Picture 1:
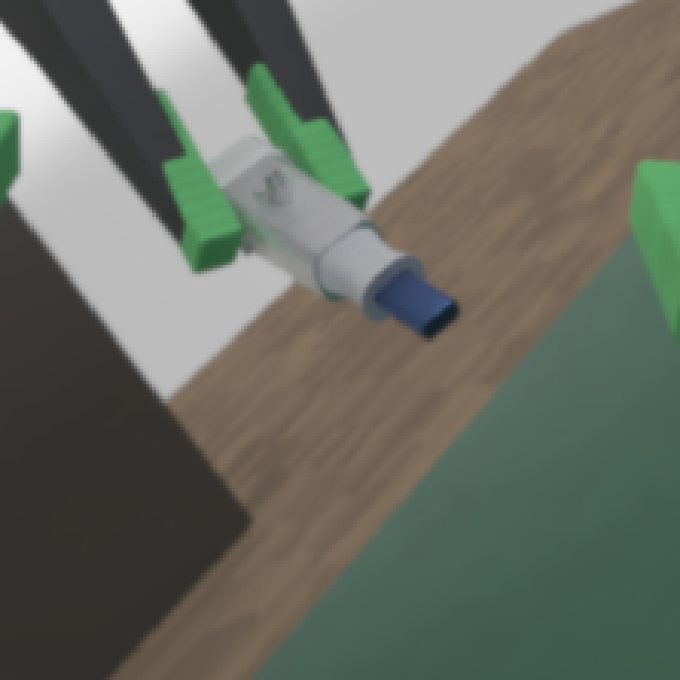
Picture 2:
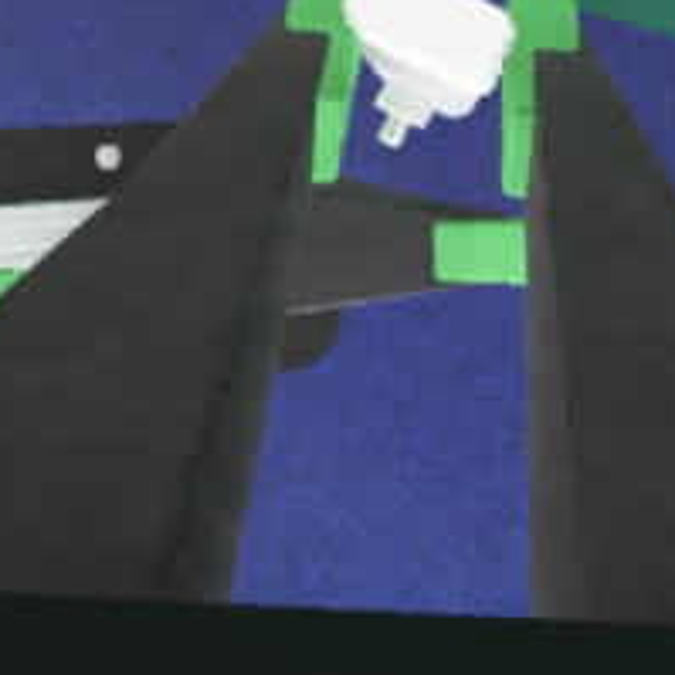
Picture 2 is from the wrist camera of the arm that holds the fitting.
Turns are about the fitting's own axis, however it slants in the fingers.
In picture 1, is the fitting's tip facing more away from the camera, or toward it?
Toward
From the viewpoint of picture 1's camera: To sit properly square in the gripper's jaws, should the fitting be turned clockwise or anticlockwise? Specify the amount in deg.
22 degrees clockwise
